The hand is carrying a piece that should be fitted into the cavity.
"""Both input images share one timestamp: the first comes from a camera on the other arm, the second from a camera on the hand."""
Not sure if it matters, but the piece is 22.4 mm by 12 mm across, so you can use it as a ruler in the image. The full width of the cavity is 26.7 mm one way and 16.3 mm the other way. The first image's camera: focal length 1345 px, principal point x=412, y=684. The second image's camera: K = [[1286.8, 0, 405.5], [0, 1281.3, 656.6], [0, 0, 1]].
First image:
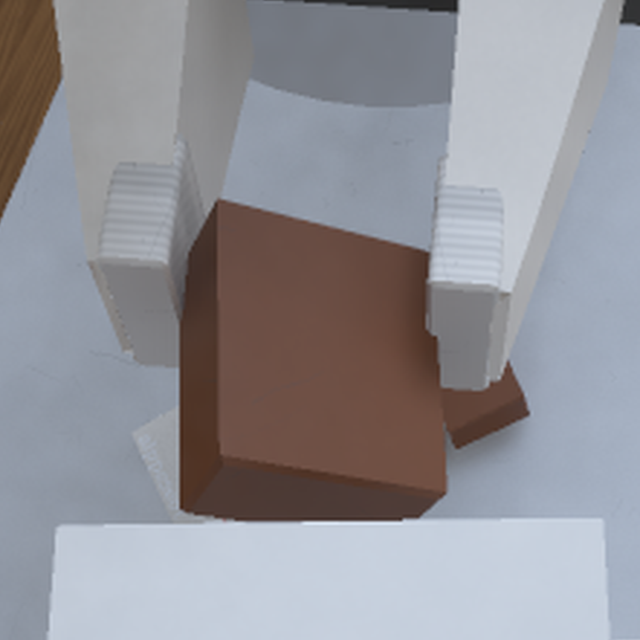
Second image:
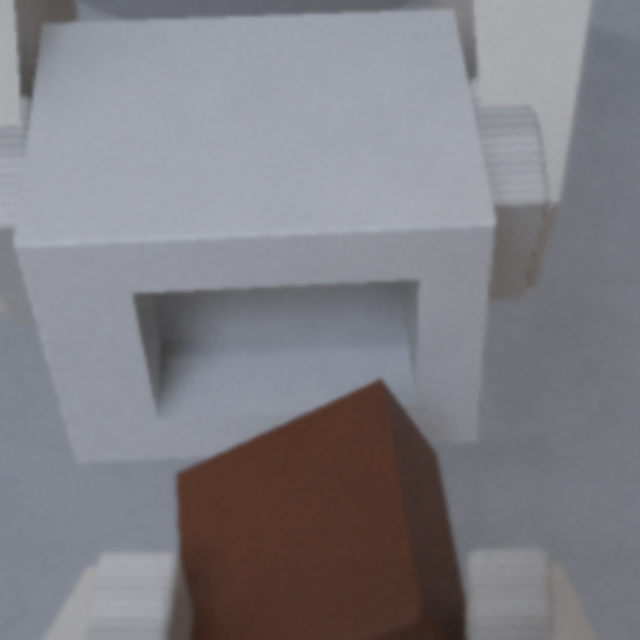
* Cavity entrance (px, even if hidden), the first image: x=327, y=585
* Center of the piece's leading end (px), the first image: x=313, y=506
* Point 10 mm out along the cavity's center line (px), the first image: x=328, y=481
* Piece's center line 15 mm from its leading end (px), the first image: x=309, y=365
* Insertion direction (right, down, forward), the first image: [0.01, 0.96, -0.29]
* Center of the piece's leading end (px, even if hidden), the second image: x=307, y=459
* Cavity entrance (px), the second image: x=282, y=352
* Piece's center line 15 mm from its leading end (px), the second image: x=321, y=580
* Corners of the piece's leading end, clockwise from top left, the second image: x=184, y=469, x=378, y=380, x=428, y=448, x=244, y=529
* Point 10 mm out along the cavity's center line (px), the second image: x=285, y=425
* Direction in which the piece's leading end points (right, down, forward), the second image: [-0.13, -0.82, 0.56]
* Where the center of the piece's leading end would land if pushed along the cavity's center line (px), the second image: x=303, y=388
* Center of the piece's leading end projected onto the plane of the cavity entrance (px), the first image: x=312, y=604

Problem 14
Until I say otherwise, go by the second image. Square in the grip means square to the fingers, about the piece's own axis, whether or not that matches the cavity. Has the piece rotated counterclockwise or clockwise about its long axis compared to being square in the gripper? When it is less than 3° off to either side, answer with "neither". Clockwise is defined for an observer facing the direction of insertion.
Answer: Counterclockwise

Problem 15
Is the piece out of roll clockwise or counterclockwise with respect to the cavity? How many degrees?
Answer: 27.0° counterclockwise

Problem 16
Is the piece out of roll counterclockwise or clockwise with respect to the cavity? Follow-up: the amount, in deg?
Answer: 27.0° counterclockwise

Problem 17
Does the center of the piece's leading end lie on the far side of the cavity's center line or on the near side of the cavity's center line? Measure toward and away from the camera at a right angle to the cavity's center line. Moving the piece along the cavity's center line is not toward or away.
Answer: Far side

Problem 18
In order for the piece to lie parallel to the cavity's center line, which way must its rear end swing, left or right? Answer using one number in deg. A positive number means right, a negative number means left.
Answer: -2.5

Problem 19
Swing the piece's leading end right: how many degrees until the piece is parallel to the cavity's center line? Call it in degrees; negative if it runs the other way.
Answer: +2.5
